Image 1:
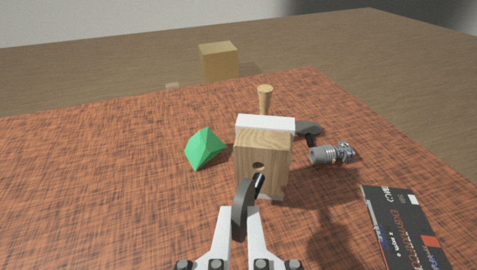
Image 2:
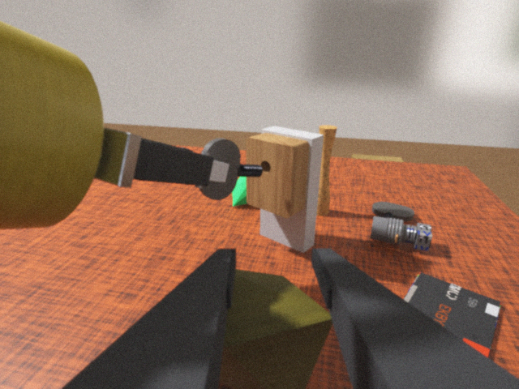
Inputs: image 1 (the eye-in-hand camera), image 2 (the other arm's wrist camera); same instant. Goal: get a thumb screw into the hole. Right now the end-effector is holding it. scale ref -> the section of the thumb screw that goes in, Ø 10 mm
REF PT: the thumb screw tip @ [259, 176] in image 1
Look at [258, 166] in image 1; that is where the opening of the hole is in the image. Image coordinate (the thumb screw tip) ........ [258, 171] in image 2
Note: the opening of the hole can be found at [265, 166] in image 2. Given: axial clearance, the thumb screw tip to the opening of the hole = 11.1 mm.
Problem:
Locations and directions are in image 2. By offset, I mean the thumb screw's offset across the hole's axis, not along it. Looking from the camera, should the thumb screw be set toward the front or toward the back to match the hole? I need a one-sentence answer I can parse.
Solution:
It should be set toward the back.
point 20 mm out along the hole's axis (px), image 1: [255, 185]
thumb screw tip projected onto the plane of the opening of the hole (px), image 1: [260, 166]
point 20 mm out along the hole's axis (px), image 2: [249, 173]
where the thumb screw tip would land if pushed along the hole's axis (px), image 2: [267, 167]
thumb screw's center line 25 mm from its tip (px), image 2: [233, 170]
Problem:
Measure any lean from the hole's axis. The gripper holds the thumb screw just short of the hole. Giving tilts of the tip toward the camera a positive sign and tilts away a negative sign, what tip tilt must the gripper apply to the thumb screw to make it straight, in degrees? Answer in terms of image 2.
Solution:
-3°
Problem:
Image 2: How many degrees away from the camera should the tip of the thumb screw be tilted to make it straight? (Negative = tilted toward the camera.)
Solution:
3°
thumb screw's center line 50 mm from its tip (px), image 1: [237, 224]
